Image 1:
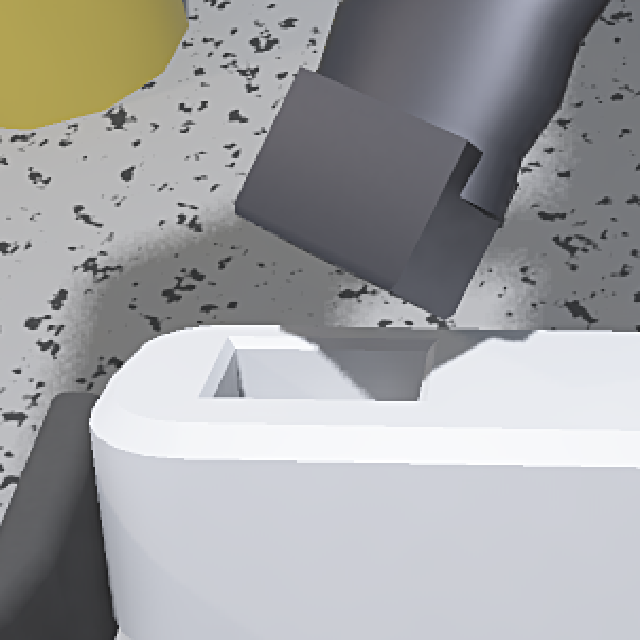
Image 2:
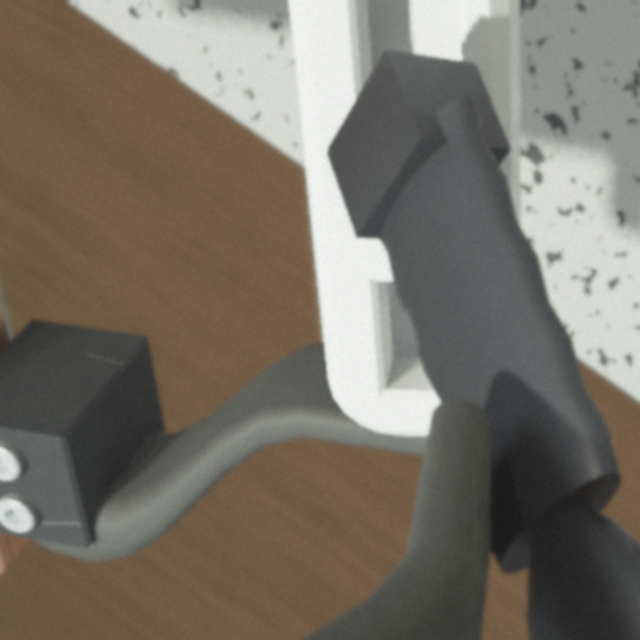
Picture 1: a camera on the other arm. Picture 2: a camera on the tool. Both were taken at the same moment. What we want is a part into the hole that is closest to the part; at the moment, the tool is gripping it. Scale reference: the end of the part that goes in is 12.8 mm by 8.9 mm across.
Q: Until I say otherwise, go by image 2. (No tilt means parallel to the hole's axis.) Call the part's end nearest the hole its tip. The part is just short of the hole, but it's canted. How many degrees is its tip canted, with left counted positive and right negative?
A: +29°
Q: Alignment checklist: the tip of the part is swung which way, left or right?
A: left
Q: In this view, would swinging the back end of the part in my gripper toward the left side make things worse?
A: No
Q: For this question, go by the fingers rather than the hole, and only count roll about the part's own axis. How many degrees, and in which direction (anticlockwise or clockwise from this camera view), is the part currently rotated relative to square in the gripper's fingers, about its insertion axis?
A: 33°, clockwise
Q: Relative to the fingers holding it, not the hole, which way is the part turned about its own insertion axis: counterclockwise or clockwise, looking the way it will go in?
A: Clockwise
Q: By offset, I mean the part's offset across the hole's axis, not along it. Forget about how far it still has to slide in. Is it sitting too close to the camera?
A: No
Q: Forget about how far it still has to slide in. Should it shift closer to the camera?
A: Yes
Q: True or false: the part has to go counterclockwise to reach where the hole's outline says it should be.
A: True.
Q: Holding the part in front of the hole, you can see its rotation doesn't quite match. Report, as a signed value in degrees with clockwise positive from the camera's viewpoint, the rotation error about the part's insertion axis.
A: +27 degrees
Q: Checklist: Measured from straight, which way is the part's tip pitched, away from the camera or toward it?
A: The tip is pitched 20° toward the camera.
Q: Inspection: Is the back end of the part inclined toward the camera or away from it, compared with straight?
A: The back end is inclined 20° away from the camera.
